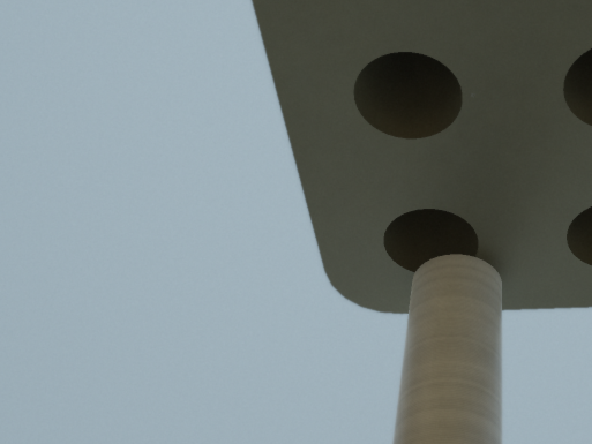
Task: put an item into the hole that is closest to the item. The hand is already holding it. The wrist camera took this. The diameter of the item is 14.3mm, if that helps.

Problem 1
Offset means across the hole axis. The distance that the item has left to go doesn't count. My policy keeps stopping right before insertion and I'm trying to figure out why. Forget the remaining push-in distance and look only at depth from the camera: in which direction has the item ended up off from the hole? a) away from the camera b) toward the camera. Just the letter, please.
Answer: a

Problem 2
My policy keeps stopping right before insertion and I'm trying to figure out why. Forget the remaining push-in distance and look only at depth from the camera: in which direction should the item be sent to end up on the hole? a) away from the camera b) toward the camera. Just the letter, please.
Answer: b

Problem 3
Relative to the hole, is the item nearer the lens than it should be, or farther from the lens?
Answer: Farther

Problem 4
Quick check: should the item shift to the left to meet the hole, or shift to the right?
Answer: It should shift to the left.
